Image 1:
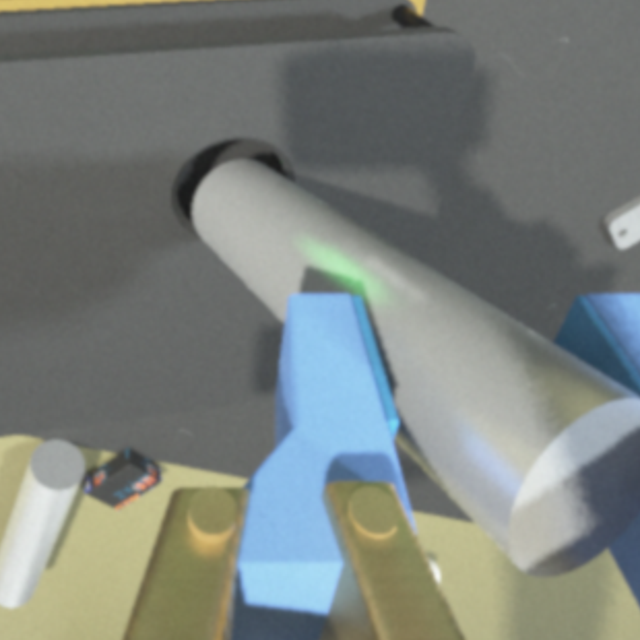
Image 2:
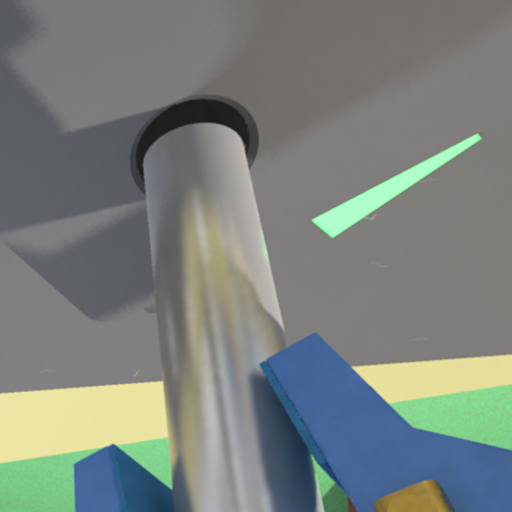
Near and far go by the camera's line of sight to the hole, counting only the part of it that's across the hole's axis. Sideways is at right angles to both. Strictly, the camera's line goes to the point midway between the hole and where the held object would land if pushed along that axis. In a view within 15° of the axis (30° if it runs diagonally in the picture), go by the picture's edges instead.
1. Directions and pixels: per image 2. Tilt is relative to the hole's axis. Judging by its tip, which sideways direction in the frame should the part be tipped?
Left
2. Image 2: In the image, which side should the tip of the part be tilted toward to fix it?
Left
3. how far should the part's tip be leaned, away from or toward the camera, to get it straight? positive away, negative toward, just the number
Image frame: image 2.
+16.4°
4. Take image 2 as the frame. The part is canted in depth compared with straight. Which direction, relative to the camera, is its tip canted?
Toward the camera
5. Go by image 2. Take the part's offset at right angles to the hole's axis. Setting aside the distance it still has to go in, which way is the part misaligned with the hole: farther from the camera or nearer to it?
Nearer
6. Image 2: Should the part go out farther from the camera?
Yes
